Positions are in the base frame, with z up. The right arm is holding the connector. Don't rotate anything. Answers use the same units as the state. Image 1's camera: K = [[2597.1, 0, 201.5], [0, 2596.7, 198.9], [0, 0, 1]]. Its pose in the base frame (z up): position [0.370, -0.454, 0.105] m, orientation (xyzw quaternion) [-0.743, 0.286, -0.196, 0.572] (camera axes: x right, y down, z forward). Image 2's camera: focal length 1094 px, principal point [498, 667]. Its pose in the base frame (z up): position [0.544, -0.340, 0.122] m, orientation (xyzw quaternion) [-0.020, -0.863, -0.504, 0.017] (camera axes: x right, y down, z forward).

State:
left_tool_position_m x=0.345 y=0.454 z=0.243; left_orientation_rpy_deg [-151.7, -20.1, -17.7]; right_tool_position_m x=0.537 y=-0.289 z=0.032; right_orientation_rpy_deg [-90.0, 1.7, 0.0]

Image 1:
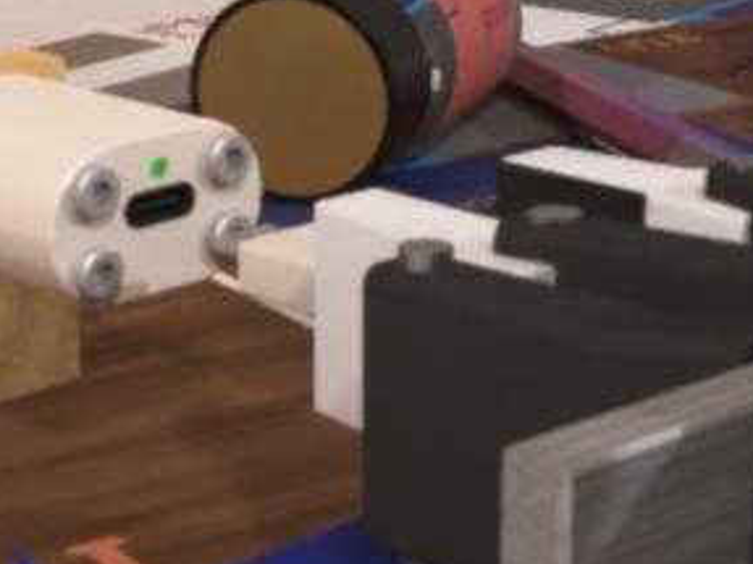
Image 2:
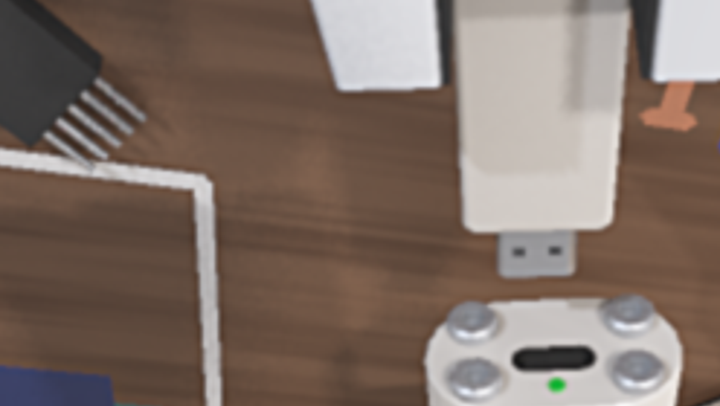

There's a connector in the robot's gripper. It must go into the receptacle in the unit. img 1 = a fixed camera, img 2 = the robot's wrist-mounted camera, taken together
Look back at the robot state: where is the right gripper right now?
x=0.537 y=-0.289 z=0.032
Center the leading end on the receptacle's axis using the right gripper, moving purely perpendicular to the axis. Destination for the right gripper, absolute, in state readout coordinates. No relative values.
x=0.535 y=-0.289 z=0.034
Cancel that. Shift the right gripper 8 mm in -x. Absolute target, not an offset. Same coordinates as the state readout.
x=0.529 y=-0.289 z=0.032
